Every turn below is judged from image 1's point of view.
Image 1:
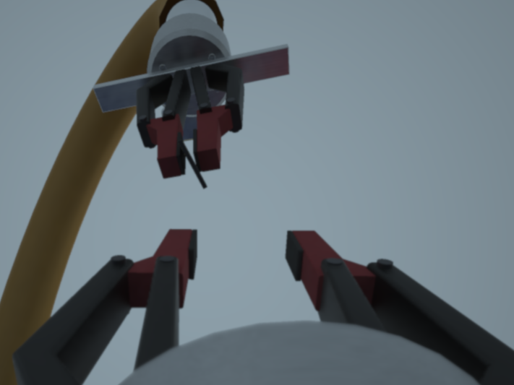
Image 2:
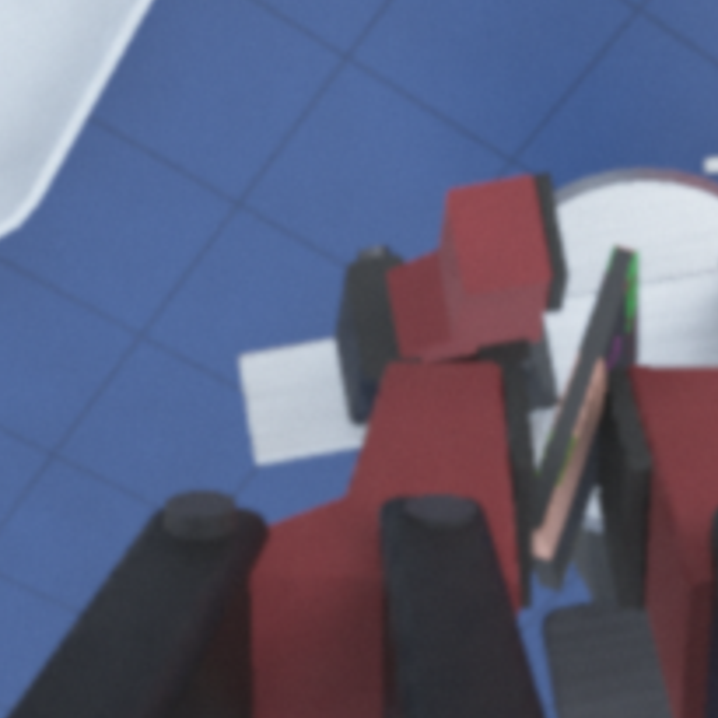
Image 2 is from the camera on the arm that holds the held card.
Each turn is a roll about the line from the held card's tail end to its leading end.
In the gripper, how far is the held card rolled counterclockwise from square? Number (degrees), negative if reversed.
18.5
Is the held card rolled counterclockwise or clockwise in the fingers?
counterclockwise
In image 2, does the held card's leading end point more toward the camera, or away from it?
away
